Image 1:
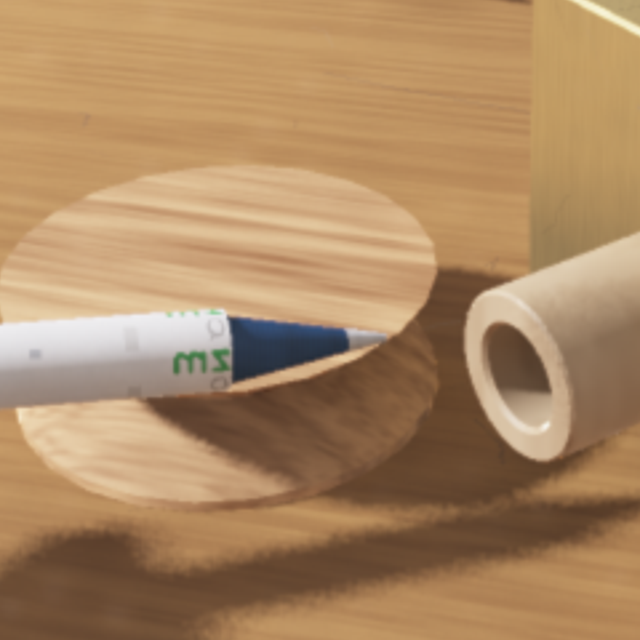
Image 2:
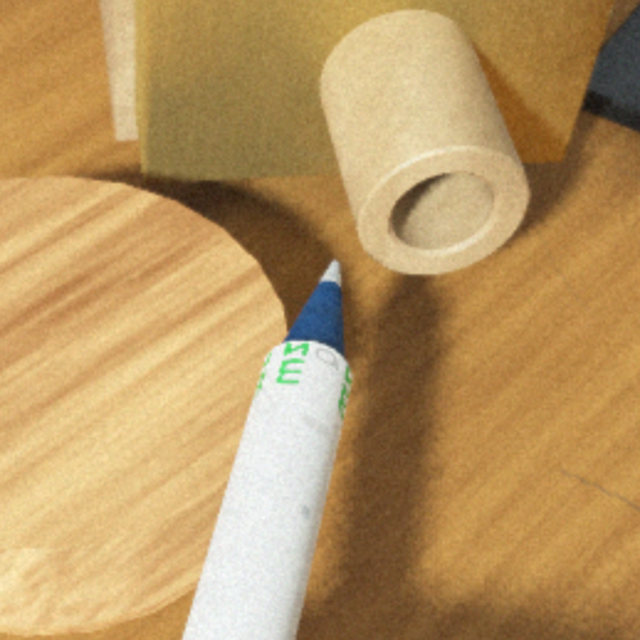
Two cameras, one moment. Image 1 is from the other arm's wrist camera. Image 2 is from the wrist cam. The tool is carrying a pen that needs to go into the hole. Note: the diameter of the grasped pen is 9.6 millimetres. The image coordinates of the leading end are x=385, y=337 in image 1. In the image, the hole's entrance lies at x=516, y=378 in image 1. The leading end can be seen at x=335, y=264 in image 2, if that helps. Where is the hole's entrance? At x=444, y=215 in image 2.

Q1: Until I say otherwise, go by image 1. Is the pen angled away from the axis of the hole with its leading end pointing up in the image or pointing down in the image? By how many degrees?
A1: down, 17°
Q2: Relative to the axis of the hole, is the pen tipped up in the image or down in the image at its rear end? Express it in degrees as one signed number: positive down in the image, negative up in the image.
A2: -17
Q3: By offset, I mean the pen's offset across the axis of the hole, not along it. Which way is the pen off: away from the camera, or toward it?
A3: away
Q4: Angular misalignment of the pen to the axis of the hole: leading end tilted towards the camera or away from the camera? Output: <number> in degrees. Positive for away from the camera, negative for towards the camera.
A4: -13
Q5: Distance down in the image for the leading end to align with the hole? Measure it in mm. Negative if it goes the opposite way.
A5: 10.1
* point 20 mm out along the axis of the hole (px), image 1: x=371, y=438
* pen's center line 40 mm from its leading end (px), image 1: x=44, y=364
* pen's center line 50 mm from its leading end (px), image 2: x=248, y=601
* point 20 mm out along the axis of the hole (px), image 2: x=485, y=336
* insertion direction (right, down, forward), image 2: [-0.09, -0.77, 0.63]
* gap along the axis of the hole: 8.1 mm
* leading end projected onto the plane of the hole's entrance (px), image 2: x=323, y=217
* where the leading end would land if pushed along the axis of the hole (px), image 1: x=441, y=316
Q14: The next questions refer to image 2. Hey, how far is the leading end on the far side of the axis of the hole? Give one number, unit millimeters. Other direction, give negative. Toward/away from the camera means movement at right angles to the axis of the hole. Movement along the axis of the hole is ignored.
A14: -6.0
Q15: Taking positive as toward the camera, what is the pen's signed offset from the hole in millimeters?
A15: +6.0 mm
